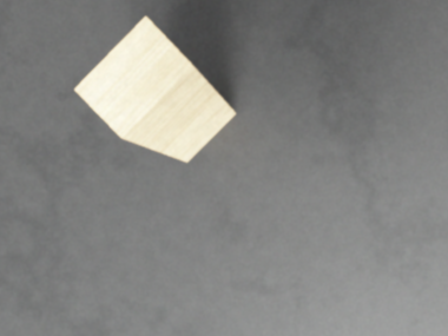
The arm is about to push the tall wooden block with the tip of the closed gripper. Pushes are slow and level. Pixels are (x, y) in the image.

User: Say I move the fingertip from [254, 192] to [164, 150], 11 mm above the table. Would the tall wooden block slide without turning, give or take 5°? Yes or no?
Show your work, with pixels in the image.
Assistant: In the image, it goes mostly left.
The center of mass is at [170, 103]. Projected to the push's height, it's at [190, 117].
The push's line passes below the center of mass.
Pushing left, below the center of mass, turns it clockwise.
Answer: No
